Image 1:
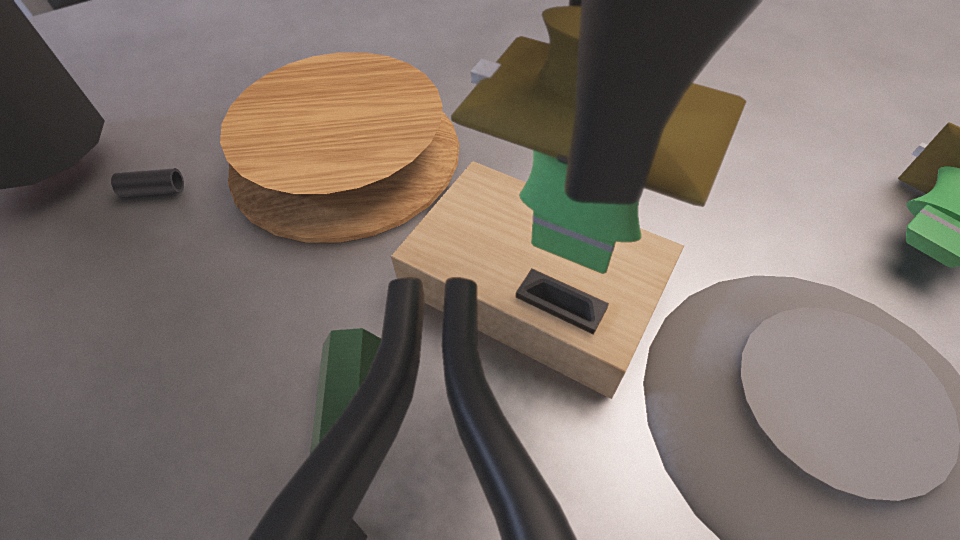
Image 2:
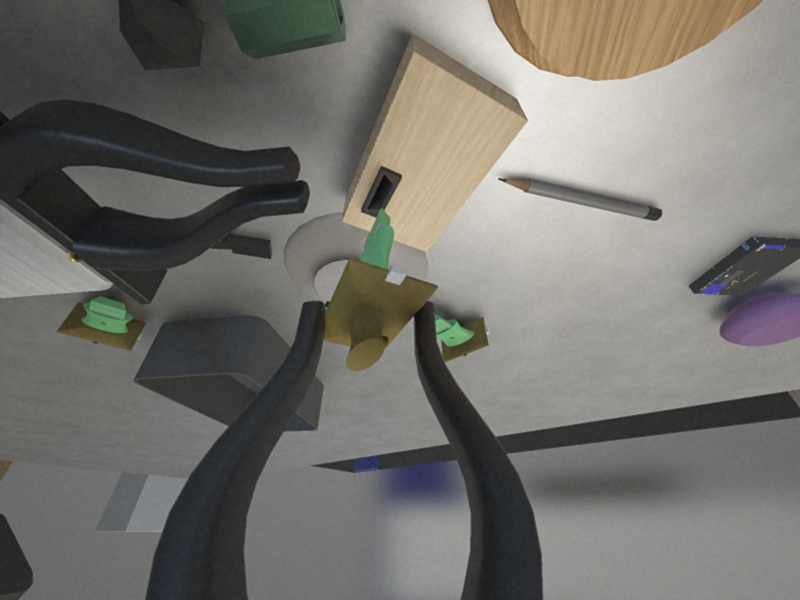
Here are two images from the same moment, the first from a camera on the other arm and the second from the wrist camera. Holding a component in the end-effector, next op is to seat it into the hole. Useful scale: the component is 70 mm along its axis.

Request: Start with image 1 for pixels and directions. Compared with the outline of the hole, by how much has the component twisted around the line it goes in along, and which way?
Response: Anticlockwise, 2°.
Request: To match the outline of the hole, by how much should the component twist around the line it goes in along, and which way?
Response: Clockwise, 2°.
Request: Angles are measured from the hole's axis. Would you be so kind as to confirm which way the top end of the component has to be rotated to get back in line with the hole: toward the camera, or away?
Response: Away
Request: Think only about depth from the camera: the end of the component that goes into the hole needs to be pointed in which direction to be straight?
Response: Toward the camera
